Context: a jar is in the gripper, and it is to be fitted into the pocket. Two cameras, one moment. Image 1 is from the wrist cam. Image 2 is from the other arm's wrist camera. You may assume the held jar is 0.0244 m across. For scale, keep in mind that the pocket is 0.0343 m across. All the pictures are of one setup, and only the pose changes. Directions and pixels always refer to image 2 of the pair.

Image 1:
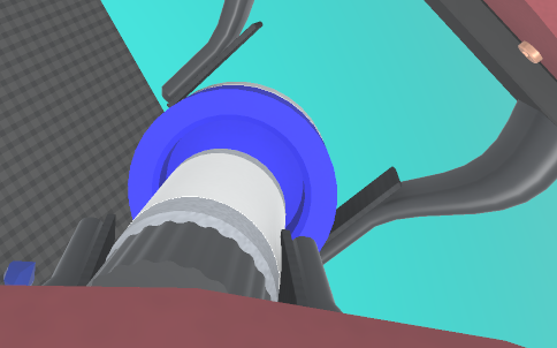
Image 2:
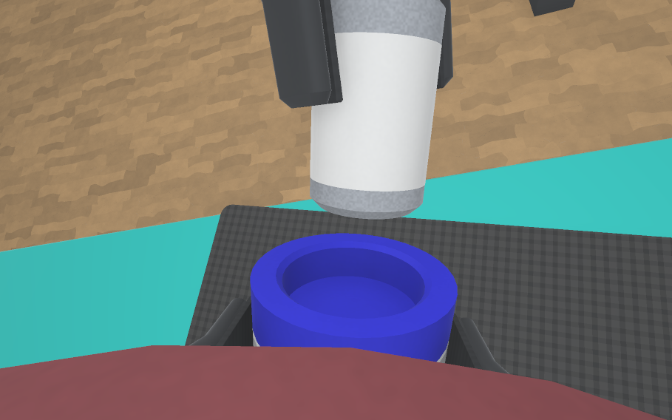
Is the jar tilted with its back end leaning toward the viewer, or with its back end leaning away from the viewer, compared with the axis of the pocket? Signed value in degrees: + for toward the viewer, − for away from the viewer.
-3
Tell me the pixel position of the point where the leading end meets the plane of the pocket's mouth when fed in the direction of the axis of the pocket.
[360, 277]
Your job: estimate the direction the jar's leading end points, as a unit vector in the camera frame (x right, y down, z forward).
[-0.05, 0.95, 0.30]

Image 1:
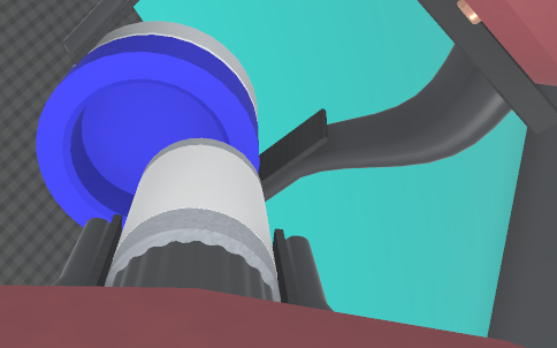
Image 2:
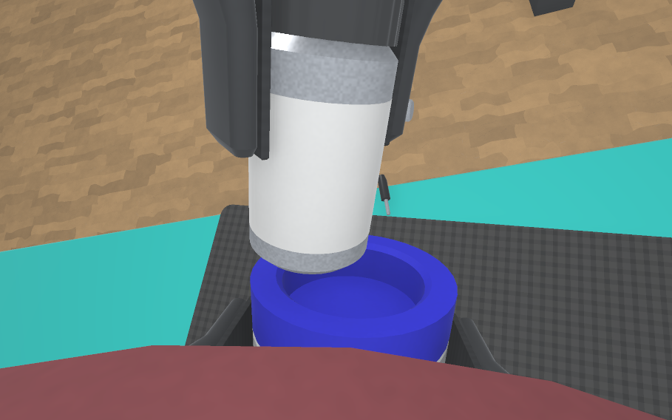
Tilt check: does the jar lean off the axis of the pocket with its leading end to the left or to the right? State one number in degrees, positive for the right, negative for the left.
-4
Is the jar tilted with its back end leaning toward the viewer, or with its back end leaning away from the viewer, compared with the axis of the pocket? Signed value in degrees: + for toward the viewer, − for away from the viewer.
8
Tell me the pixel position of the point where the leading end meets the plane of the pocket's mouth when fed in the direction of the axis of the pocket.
[308, 285]
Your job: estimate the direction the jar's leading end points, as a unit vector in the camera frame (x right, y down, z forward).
[-0.12, 0.87, 0.47]
